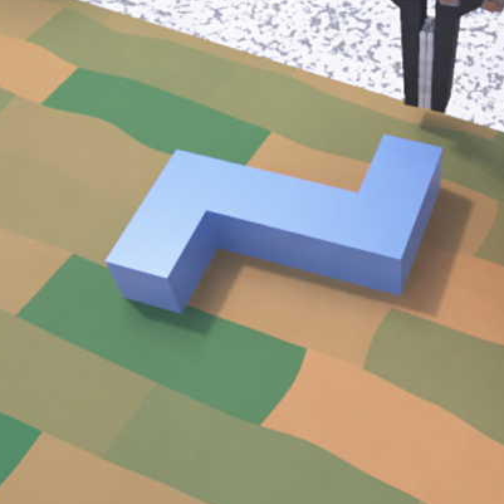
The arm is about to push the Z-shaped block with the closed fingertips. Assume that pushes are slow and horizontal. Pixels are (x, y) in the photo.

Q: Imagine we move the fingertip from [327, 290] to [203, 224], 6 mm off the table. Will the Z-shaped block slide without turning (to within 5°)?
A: No

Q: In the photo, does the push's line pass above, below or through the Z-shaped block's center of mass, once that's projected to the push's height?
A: Below it

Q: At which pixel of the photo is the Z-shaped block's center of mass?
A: [286, 221]

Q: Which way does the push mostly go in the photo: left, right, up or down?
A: left
